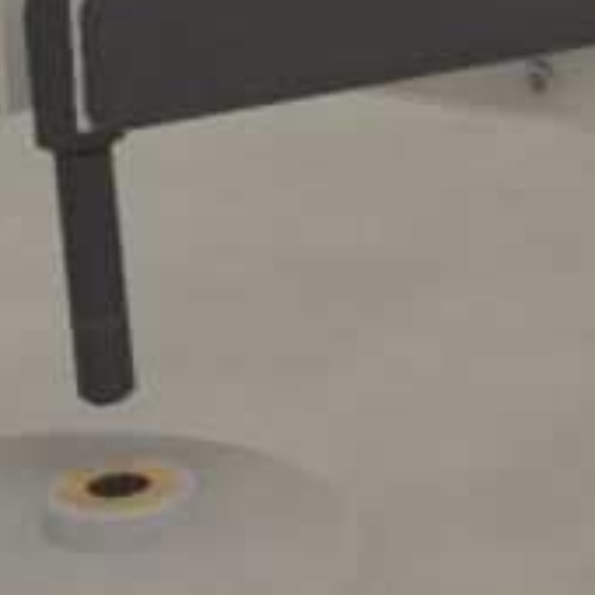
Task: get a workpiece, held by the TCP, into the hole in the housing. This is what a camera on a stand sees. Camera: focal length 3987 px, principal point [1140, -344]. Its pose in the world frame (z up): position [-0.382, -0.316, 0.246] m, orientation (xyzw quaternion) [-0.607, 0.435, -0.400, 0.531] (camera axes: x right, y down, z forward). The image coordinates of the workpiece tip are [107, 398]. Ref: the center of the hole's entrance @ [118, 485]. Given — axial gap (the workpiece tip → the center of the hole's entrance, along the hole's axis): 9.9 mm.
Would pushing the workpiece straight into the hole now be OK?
Not yet. Swing the workpiece's rear end 2° right and 2° to the near side, pivoting on its leading end. Move the workpiece 1 mm right and 1 mm to the near side. Then slide it straight in.
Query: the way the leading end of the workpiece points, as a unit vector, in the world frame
[0.08, -0.06, -1.00]
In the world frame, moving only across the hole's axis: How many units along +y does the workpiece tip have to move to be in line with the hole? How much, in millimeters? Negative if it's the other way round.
-1
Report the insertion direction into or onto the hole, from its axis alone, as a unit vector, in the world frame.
[0.09, 0.00, -1.00]
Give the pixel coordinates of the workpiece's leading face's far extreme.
[107, 392]
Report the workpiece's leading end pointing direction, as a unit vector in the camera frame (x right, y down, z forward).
[0.05, 0.98, 0.17]
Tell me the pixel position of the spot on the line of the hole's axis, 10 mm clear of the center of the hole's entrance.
[113, 401]
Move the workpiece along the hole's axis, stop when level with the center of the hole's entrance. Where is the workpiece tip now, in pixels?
[112, 482]
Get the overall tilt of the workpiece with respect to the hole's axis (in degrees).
3°
